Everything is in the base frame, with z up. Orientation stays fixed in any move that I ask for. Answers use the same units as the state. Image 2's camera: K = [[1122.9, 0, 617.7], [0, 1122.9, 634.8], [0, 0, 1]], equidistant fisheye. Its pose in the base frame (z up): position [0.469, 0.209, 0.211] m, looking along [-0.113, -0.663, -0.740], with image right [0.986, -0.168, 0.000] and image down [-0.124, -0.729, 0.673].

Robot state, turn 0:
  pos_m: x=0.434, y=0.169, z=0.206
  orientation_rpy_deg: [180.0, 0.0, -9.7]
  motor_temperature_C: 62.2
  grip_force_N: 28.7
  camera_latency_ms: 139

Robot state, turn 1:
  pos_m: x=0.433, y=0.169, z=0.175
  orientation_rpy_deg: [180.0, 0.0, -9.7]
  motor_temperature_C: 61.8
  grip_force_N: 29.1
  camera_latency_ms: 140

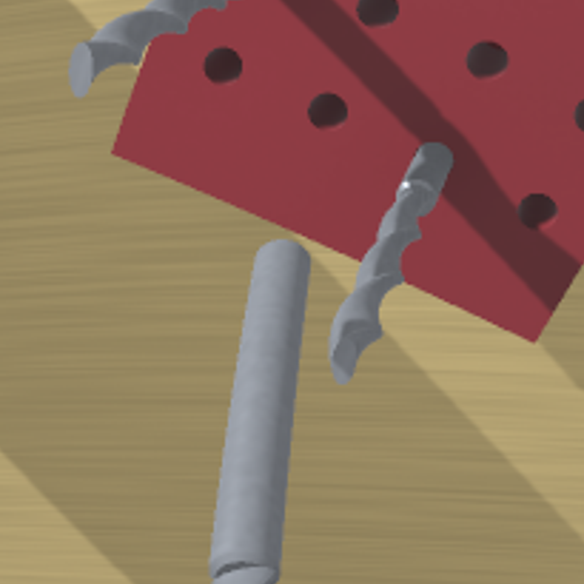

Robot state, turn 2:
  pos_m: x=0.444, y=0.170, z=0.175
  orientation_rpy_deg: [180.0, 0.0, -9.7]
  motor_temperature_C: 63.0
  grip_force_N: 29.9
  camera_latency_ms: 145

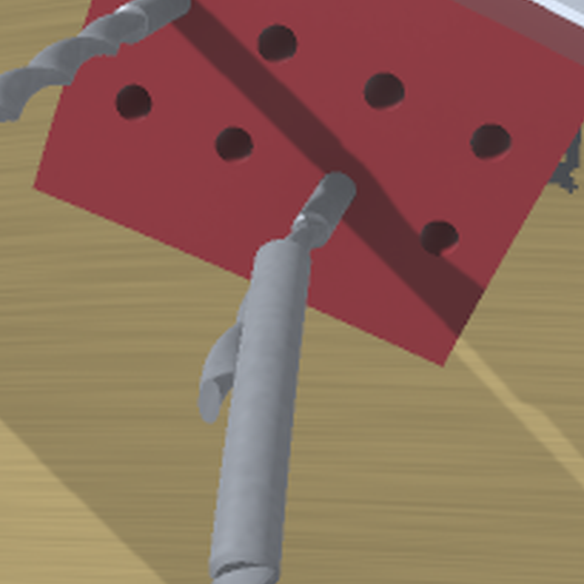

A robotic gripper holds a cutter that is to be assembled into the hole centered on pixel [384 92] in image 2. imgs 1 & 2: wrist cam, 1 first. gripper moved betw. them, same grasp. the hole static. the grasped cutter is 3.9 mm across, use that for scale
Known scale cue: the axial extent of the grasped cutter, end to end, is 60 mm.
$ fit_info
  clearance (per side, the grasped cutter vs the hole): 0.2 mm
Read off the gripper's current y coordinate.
0.170 m
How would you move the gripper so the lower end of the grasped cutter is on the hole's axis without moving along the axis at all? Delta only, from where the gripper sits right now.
x=-0.001, y=0.001, z=0.000
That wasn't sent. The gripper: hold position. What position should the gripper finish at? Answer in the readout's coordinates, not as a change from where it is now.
x=0.444, y=0.170, z=0.175
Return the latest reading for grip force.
29.9 N
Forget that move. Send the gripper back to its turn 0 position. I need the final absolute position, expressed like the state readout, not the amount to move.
x=0.434, y=0.169, z=0.206
